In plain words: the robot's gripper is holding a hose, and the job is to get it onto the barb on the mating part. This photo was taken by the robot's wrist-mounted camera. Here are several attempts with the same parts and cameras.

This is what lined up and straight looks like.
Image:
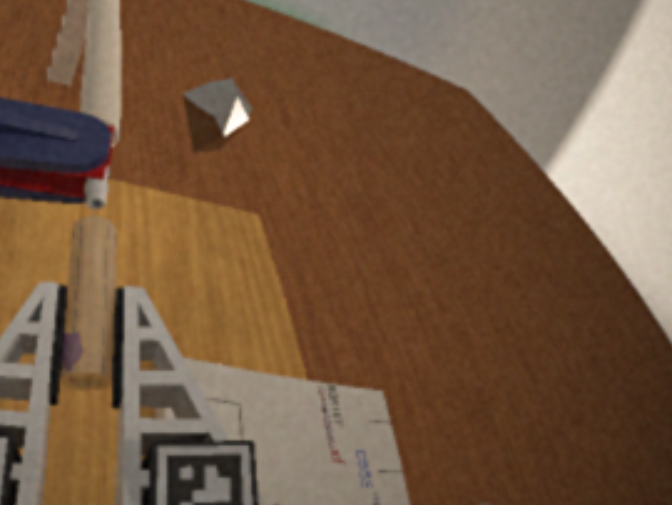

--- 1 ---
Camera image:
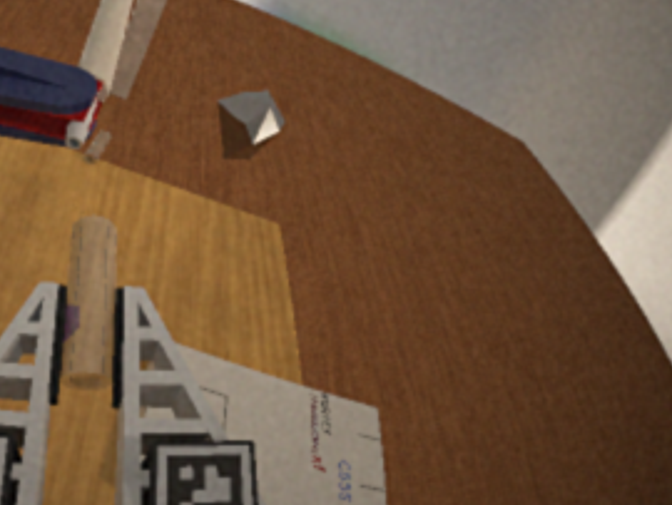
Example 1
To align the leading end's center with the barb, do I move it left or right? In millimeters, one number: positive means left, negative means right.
10
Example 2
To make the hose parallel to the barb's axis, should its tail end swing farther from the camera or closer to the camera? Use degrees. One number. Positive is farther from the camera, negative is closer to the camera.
0

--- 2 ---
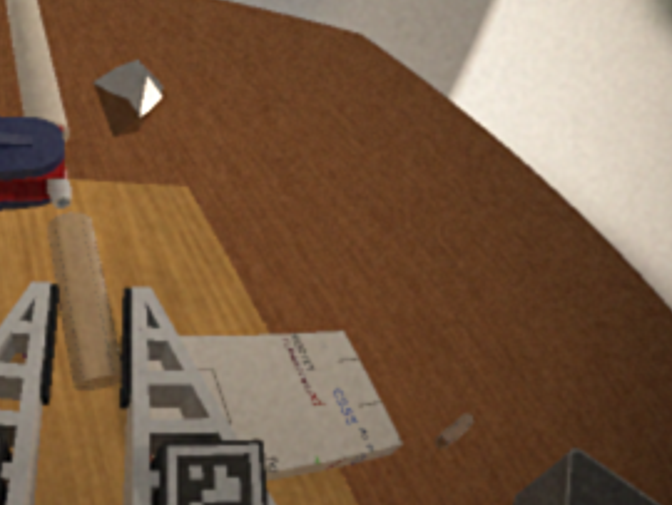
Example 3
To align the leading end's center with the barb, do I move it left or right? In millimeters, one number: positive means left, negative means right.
1
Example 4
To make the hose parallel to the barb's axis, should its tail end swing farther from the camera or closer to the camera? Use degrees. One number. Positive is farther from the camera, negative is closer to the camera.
-6

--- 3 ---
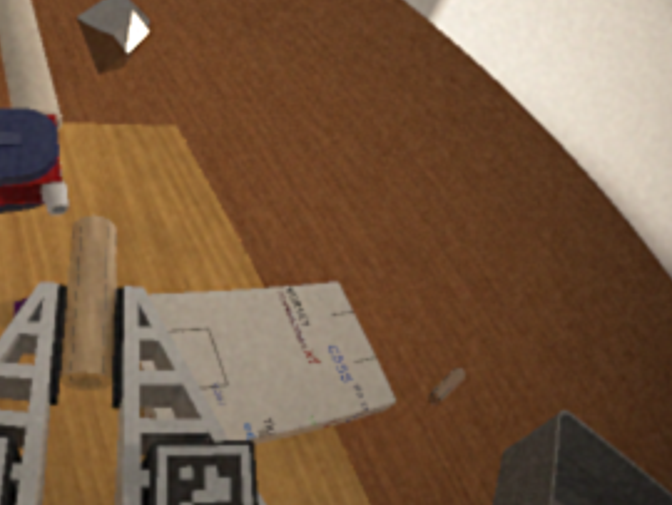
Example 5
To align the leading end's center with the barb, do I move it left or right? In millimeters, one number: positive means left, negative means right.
7
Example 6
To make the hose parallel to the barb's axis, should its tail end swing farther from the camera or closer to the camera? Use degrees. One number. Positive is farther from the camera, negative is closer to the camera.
11

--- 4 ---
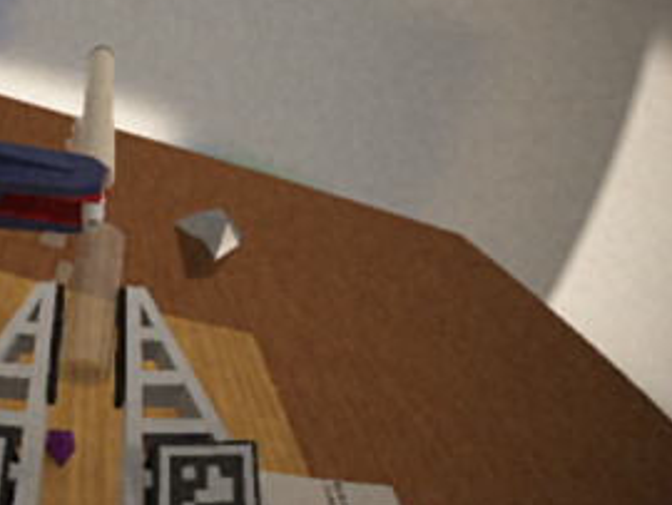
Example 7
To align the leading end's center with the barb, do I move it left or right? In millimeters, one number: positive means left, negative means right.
2
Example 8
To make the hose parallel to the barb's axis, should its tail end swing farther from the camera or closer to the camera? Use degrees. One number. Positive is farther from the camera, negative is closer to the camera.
-8

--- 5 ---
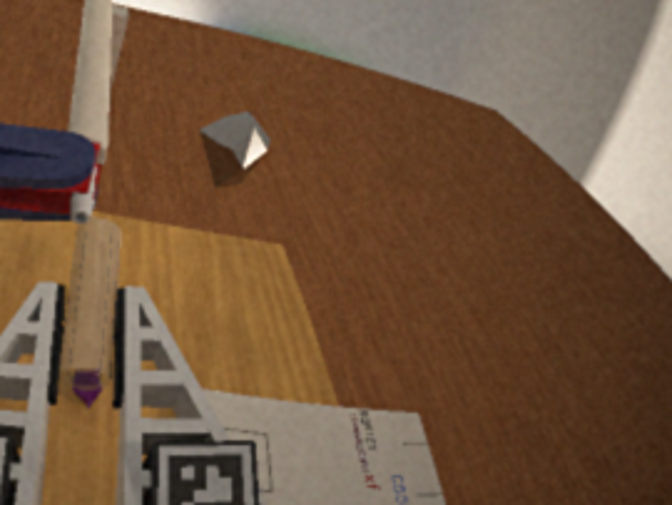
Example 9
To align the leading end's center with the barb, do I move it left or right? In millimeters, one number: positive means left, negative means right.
4
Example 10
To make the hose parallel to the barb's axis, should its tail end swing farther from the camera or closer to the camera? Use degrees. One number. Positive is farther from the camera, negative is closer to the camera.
-2

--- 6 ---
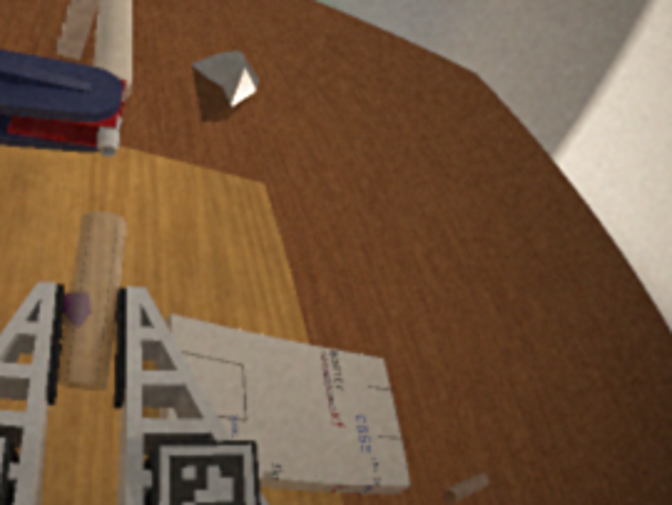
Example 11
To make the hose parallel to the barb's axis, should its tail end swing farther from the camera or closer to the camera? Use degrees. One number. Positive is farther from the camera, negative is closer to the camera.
-9

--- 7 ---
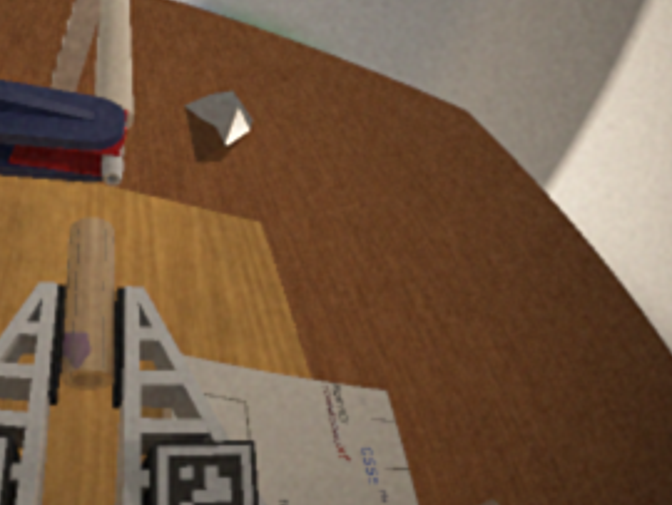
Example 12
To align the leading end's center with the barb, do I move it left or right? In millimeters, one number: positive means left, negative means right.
-4
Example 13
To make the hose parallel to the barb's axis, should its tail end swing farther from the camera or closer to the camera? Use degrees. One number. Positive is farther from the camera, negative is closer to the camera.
0
